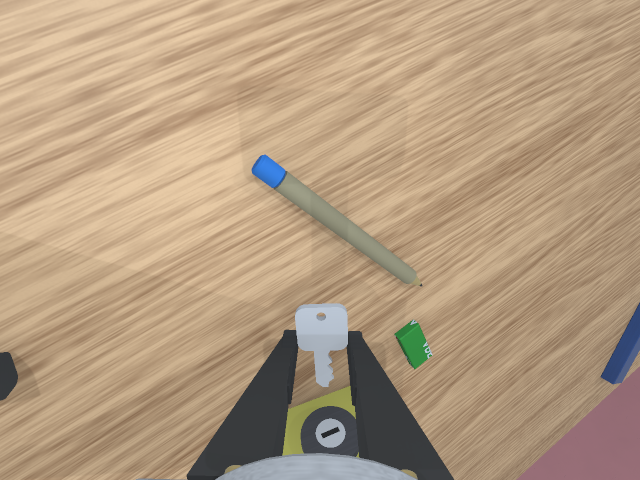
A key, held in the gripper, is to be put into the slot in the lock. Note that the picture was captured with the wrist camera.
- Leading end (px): (325, 385)
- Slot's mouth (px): (330, 432)
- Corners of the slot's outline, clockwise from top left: (320, 433), (337, 426), (340, 431), (322, 438)
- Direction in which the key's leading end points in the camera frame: [0.05, 0.94, 0.33]
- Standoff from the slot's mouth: 26.5 mm
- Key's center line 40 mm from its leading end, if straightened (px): (321, 310)
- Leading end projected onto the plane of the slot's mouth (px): (328, 427)
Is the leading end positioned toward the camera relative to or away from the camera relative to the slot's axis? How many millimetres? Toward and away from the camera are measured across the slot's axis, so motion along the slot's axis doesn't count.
Away, 2.8 mm
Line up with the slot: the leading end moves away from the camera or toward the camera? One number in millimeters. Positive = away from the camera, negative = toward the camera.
-2.8
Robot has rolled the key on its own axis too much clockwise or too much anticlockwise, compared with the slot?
clockwise
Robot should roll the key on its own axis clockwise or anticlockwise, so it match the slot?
anticlockwise
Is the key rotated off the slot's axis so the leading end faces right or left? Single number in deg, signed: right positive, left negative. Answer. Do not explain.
0
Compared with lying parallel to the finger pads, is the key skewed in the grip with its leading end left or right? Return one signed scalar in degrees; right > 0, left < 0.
+4
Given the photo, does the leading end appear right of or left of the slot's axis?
Left
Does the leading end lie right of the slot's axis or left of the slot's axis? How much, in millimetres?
Left, 1.0 mm
